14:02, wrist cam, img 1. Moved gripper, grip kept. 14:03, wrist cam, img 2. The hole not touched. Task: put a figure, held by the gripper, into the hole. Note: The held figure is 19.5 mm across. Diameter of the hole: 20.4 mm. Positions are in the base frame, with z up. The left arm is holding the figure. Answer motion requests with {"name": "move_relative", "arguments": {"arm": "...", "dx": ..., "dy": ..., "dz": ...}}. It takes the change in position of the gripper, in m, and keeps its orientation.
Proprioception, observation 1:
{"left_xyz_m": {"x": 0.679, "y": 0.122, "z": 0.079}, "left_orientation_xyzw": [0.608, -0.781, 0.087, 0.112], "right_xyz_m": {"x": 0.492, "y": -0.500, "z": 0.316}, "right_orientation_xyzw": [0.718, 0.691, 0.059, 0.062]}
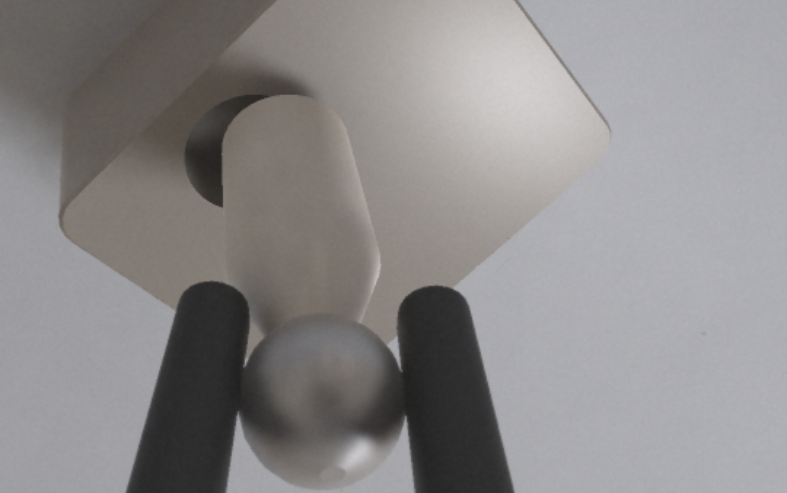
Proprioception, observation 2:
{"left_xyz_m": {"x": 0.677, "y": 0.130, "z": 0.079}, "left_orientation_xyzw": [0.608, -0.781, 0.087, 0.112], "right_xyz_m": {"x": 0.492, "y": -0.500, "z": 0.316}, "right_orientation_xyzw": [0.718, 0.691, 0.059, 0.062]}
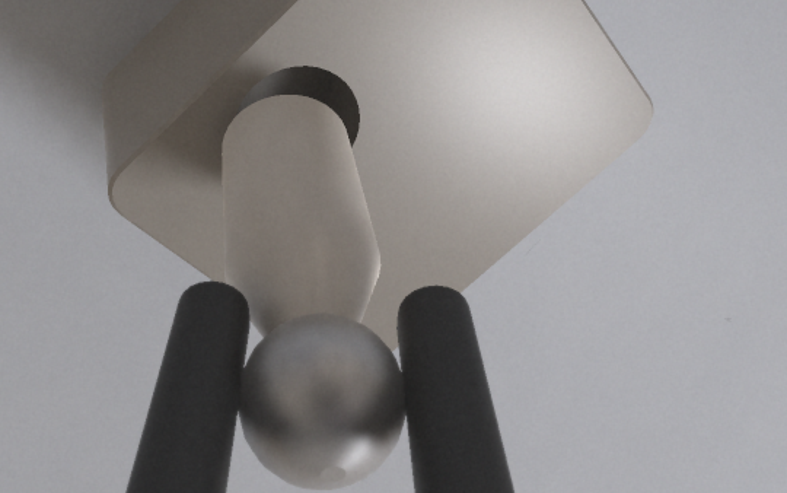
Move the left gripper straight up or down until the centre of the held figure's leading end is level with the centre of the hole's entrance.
{"name": "move_relative", "arguments": {"arm": "left", "dx": 0.000, "dy": 0.000, "dz": -0.003}}
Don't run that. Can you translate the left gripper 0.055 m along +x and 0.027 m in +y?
{"name": "move_relative", "arguments": {"arm": "left", "dx": 0.055, "dy": 0.027, "dz": 0.000}}
